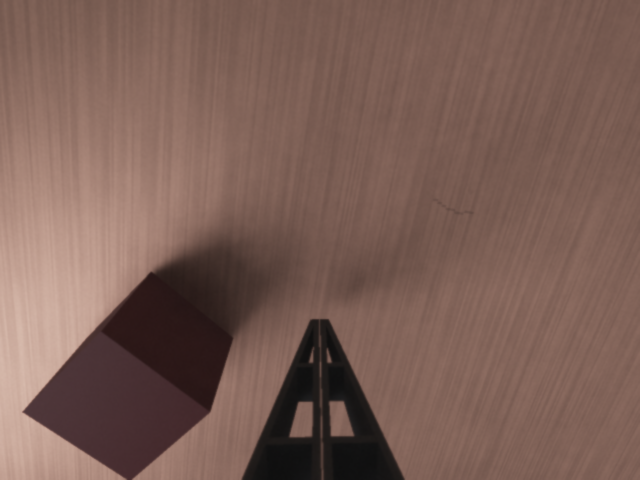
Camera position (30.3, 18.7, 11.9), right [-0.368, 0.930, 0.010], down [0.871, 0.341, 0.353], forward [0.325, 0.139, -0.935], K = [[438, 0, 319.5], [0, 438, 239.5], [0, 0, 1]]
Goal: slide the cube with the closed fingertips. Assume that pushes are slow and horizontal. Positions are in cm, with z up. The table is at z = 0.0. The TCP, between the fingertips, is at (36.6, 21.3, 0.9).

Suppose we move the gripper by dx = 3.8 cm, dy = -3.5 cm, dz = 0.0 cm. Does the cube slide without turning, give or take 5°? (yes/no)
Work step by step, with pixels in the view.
The push goes from (319, 327) to (167, 390).
In the view, it goes mostly left.
The center of mass is at (141, 370). Projected to the push's height, it's at (149, 355).
The push's line passes below the center of mass.
Pushing left, below the center of mass, turns it clockwise.
Answer: no

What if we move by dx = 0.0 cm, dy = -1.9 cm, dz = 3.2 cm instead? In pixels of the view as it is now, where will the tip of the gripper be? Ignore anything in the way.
(240, 380)

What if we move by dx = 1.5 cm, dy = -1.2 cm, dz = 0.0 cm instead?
(262, 354)
